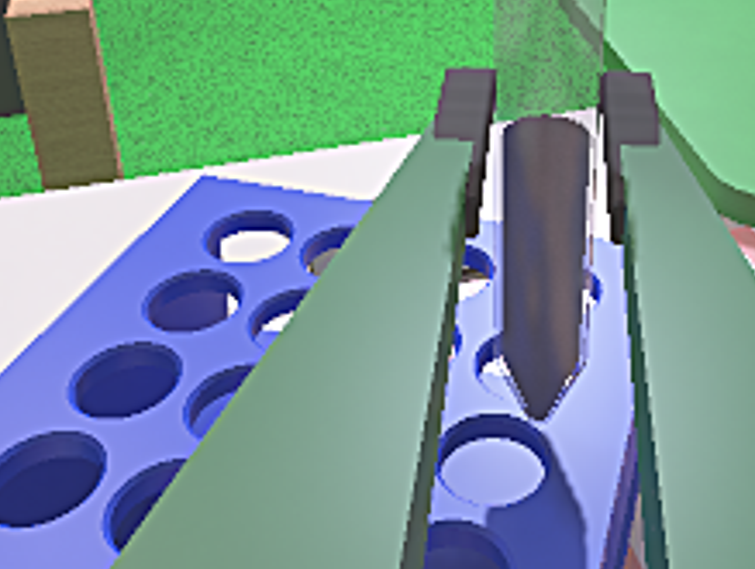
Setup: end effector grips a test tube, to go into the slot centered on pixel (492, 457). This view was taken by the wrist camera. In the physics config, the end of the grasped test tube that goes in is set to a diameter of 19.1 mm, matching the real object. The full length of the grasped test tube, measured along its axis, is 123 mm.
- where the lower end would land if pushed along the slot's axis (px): [538, 426]

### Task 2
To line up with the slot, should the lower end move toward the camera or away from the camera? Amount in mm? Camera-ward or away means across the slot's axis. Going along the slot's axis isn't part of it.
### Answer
toward, 8 mm

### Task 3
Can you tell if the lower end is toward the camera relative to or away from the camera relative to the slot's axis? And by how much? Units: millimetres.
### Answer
away, 8 mm
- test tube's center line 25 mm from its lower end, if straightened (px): [541, 322]
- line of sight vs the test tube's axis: 45.2°
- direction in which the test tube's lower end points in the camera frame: [-0.01, 0.90, 0.43]
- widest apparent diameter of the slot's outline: 108 px
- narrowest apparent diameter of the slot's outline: 84 px

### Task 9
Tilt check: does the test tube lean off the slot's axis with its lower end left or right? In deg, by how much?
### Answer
0.0°
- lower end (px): [538, 416]
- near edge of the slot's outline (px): [490, 501]
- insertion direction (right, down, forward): [-0.01, 0.90, 0.43]
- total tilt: 0.0°
